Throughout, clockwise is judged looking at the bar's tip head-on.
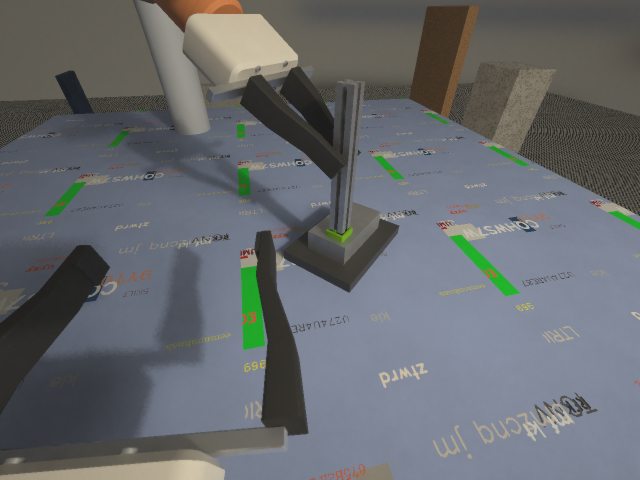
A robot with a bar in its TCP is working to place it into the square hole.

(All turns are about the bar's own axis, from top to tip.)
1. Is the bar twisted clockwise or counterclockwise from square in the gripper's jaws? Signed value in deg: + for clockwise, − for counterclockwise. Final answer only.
-3
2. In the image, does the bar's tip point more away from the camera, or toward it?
away
